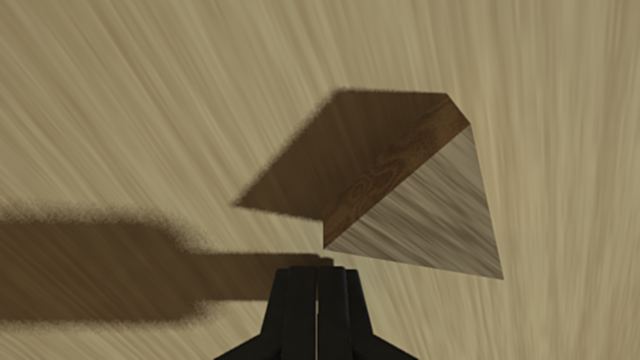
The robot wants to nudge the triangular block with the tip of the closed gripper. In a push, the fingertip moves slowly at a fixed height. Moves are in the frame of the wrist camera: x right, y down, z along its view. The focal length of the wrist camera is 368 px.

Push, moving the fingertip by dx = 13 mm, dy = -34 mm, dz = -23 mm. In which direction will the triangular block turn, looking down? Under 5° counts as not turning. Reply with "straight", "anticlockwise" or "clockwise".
clockwise

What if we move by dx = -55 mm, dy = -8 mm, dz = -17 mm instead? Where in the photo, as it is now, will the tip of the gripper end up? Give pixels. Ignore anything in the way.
(82, 277)
